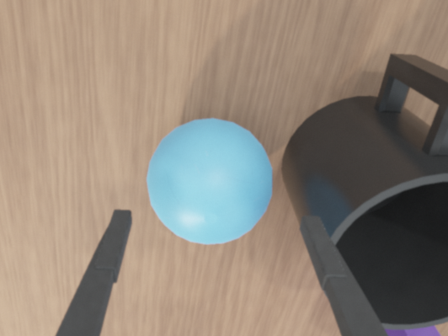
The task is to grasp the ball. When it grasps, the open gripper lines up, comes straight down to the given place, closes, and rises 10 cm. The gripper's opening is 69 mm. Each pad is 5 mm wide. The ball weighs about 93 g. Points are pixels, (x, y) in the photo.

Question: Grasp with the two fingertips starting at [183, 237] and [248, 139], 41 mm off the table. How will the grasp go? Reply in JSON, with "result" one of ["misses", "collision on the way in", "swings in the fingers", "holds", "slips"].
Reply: {"result": "holds"}
